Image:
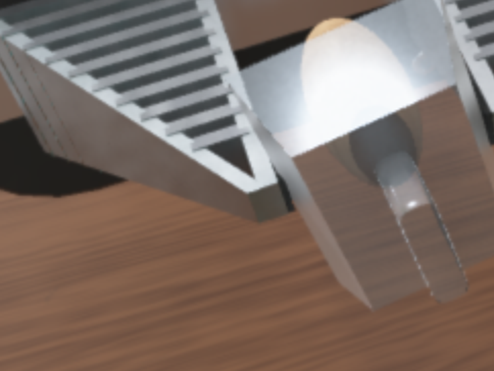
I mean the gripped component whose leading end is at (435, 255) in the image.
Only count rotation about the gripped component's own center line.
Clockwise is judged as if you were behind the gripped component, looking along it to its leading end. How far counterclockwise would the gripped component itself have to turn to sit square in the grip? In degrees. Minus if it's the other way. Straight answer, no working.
8
